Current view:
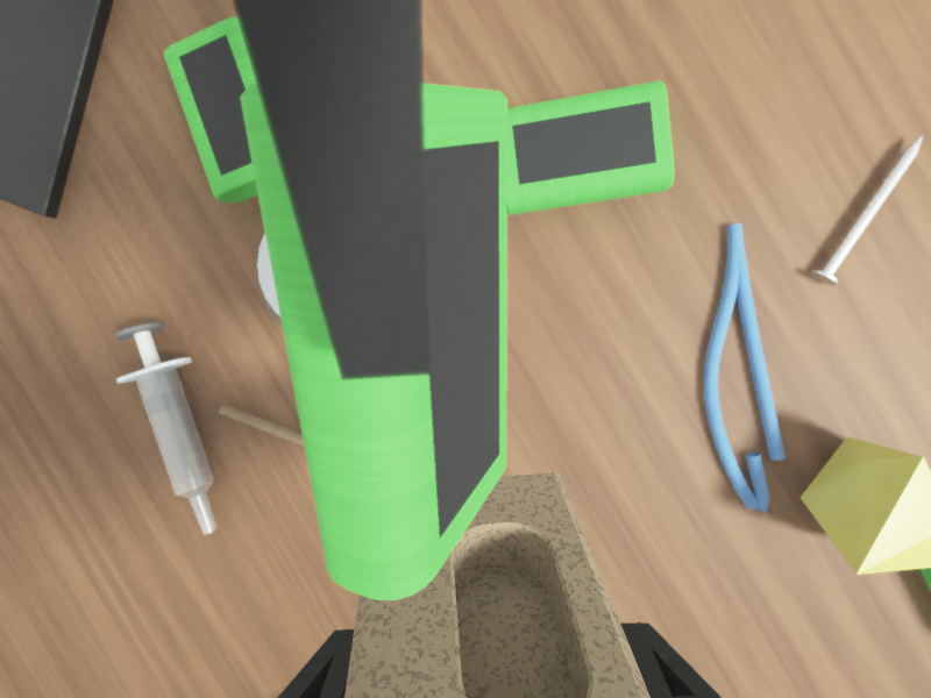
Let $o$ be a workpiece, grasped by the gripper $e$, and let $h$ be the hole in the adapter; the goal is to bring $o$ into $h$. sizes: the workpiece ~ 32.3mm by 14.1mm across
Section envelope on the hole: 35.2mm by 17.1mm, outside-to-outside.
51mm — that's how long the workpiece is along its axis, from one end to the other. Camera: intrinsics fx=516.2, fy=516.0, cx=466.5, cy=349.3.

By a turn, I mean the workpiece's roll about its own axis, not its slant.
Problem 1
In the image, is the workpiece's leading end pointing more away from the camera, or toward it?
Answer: away

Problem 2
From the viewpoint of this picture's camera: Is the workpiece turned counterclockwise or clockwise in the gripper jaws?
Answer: clockwise
